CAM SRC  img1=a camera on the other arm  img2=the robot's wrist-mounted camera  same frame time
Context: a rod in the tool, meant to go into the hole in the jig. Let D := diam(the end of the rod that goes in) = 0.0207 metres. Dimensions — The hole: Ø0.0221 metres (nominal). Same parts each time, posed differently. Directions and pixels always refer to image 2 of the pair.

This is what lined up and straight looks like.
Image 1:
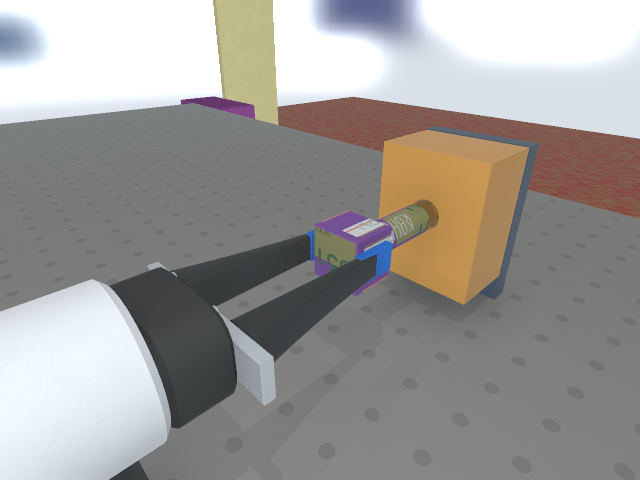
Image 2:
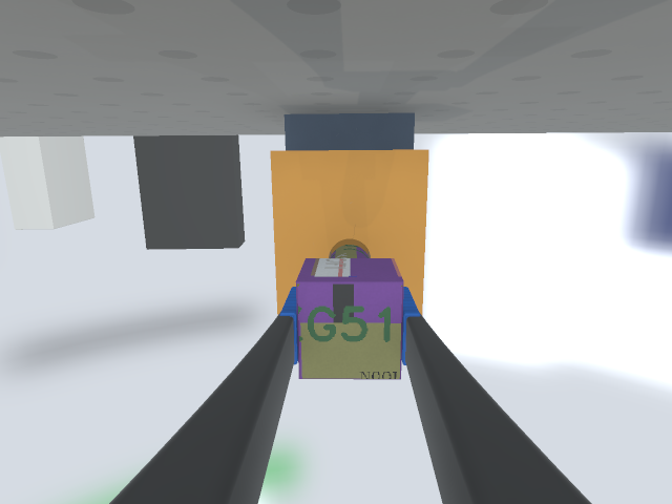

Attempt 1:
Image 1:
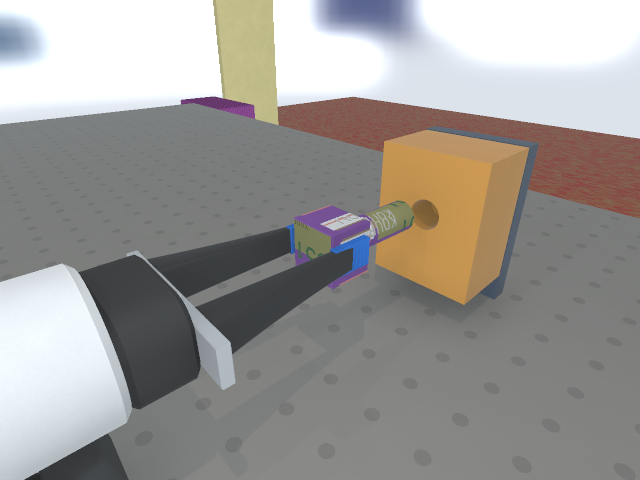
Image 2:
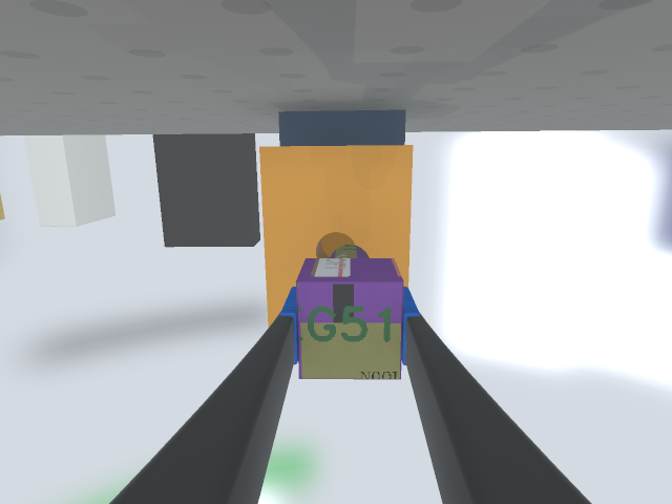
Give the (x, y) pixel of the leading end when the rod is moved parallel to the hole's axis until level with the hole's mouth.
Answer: (350, 256)

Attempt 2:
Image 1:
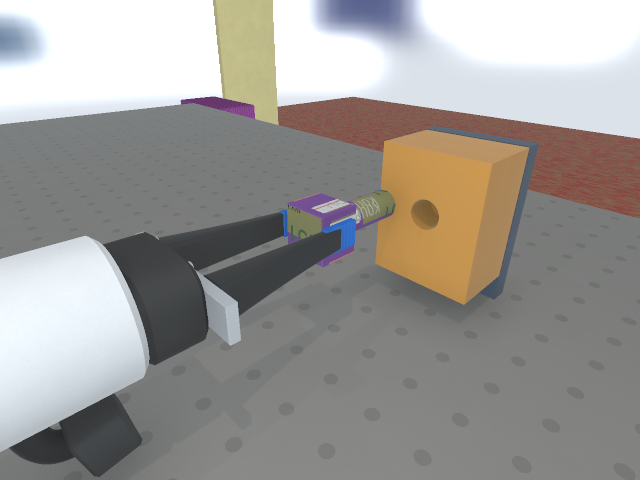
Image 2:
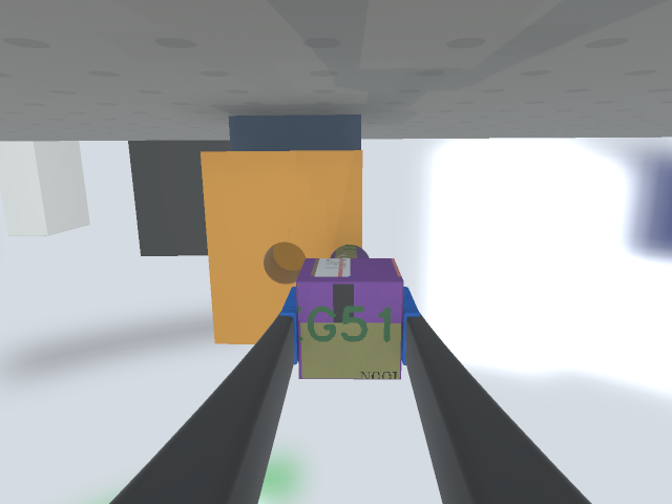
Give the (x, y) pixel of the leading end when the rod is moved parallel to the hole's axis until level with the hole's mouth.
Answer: (349, 263)
